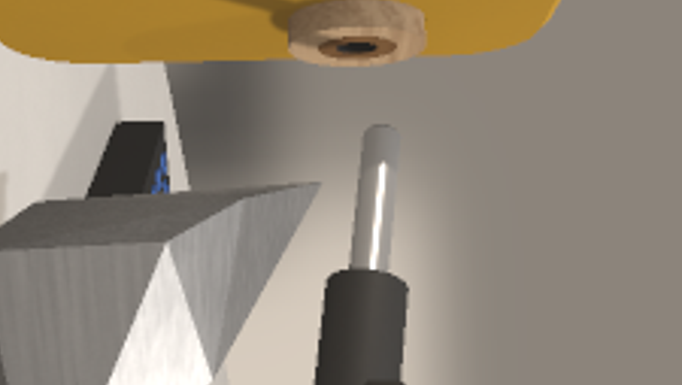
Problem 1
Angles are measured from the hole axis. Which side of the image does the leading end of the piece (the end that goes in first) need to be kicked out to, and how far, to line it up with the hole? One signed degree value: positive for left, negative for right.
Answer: 7°
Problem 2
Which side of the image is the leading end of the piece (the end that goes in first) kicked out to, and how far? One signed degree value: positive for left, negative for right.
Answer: -7°
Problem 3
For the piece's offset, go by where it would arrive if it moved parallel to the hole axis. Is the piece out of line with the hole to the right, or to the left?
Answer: right
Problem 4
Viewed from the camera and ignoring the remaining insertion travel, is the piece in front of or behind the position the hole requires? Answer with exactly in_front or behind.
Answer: behind
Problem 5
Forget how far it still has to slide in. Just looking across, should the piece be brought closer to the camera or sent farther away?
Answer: closer
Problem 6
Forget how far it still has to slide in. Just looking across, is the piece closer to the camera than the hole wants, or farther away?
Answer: farther away
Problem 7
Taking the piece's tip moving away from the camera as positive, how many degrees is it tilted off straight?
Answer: 18°
